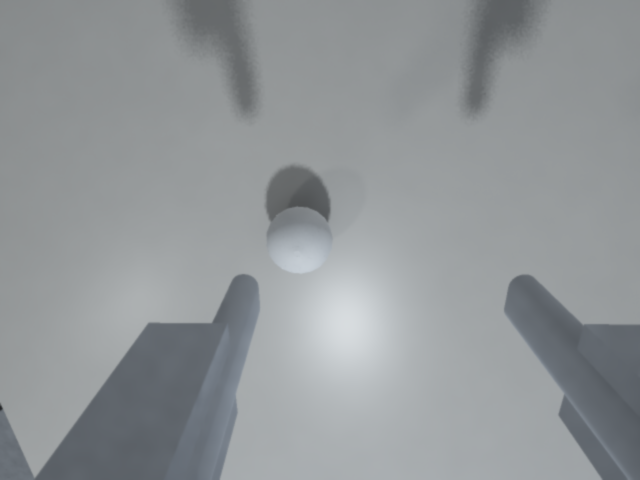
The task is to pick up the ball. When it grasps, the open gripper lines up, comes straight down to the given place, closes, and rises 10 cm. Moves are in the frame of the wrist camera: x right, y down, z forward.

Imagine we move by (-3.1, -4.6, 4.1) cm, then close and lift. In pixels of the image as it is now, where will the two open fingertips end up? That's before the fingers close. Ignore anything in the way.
(204, 180) and (392, 179)

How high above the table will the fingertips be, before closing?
1.9 cm

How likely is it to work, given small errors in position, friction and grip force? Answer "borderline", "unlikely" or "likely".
unlikely

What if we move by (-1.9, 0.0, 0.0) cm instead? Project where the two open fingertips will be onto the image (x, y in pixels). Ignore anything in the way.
(204, 296) and (449, 296)
